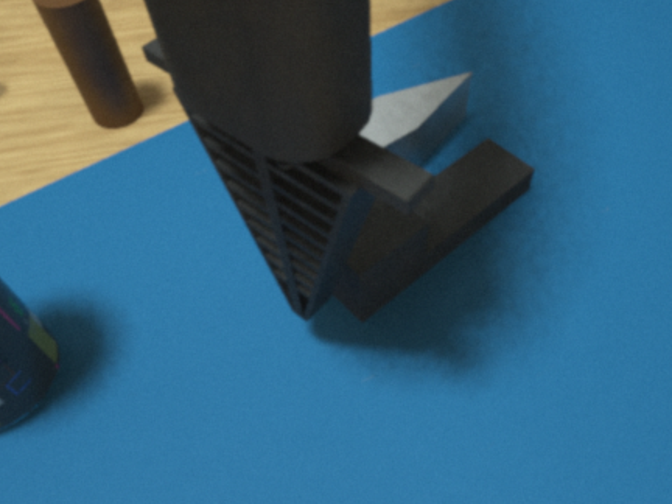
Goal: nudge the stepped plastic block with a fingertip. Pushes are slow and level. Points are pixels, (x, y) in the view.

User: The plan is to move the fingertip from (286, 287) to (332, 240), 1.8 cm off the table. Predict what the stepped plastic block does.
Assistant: It slides, and turns clockwise by about 5° (seen from above).
